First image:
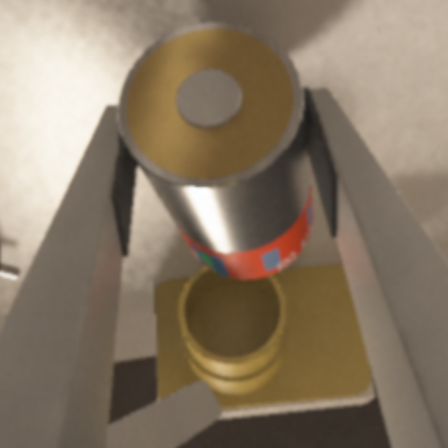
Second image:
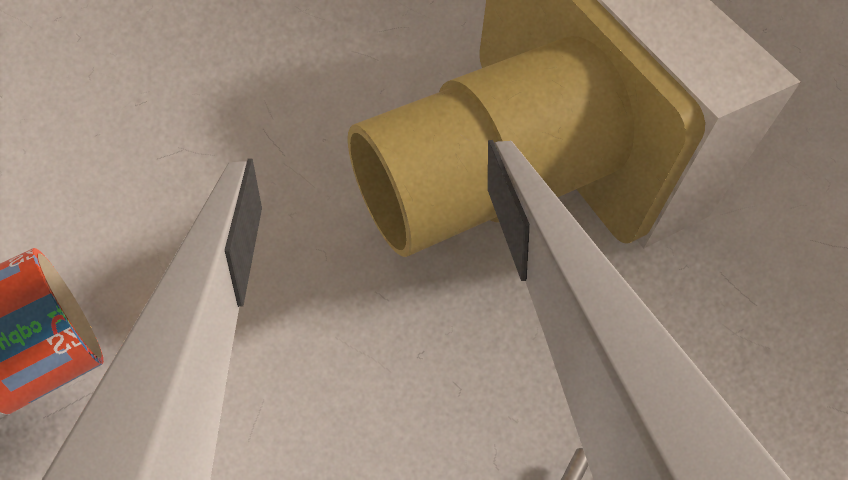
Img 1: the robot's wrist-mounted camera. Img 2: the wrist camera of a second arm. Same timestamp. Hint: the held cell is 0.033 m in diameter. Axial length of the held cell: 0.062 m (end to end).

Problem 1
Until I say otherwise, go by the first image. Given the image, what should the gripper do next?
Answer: Swing the held cell's rear end 6° to the right, pivoting on its tip. Move the held cell 5.8 mm to the left and 5.1 mm toward the bottom of the picture. Then guide it straight in.
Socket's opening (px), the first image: (232, 309)
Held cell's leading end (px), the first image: (248, 215)
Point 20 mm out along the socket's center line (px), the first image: (230, 295)
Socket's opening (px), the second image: (377, 192)
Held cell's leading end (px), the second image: (70, 305)
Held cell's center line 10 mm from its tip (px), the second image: (30, 326)
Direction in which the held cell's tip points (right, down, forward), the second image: [0.82, -0.47, 0.32]
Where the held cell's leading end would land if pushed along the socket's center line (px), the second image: (367, 185)
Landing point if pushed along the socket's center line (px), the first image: (249, 295)
